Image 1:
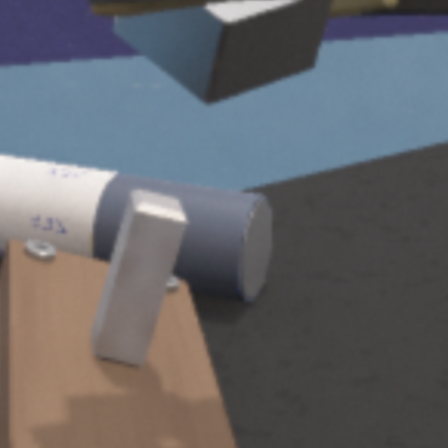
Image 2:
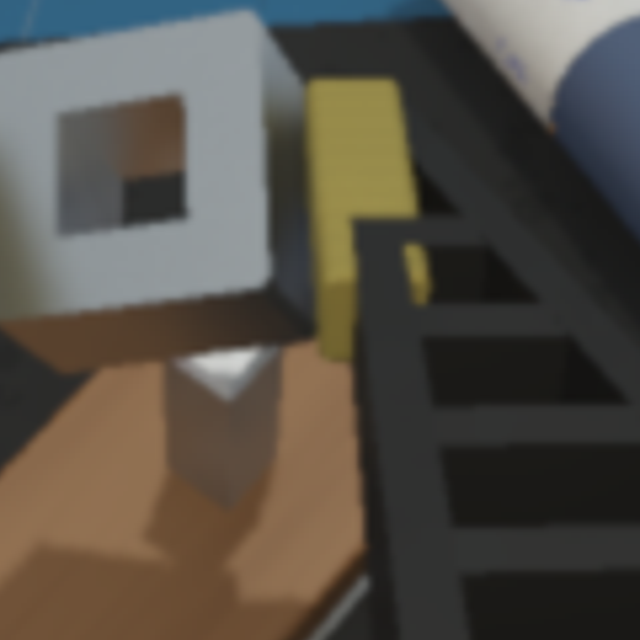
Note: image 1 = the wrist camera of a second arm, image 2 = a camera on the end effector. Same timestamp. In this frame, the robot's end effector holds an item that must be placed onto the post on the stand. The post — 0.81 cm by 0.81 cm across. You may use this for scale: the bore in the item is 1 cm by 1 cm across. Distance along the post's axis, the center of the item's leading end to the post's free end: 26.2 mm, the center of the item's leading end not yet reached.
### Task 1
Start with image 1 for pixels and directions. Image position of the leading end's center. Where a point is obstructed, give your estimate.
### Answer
(212, 49)

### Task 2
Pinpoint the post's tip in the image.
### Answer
(159, 200)

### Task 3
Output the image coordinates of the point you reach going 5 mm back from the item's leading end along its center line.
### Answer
(219, 20)

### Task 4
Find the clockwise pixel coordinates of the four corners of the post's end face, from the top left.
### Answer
(138, 189), (177, 199), (181, 212), (142, 203)

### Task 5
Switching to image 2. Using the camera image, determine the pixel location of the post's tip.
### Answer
(223, 341)

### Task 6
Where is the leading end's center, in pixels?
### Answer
(181, 229)

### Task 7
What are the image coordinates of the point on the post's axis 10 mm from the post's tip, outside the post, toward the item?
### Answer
(223, 286)

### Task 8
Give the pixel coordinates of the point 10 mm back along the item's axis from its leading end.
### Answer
(139, 184)

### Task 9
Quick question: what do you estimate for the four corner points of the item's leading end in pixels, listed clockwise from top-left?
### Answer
(55, 125), (307, 84), (320, 343), (55, 375)

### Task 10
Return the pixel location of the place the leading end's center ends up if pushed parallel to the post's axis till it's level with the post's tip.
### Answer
(185, 383)

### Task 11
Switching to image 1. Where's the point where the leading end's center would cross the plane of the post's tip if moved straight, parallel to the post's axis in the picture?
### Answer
(164, 213)

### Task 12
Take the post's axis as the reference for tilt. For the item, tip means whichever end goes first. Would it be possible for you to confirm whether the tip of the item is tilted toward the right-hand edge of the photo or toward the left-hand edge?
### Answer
It is tilted toward the right-hand edge.

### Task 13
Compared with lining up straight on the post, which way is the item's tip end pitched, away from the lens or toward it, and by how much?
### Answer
Away from the lens, 21°

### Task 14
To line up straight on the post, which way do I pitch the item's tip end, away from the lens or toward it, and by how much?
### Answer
Toward the lens, 21°

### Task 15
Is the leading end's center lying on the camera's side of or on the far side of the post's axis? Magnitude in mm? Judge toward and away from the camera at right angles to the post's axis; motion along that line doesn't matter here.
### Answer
Camera's side, 5.3 mm

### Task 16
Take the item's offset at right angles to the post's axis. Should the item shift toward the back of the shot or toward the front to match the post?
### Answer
Toward the back

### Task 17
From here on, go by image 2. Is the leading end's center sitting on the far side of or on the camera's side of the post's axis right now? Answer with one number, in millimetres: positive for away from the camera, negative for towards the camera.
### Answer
-4.3

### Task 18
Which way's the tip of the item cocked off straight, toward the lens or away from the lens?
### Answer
Away

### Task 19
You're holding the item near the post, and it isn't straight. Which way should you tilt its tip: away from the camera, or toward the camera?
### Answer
toward
